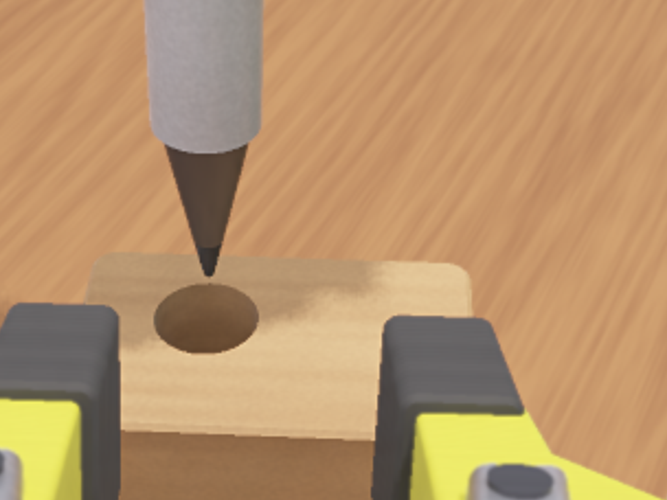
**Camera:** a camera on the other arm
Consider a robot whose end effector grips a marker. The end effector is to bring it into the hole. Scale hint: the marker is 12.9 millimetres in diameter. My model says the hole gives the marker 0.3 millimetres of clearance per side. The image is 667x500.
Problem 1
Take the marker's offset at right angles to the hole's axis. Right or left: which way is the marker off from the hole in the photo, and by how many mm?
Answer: Right, 1 mm
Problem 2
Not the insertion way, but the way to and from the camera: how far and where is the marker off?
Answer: 1 mm too far from the camera
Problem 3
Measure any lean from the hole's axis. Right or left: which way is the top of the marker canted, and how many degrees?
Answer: Right, 2 degrees
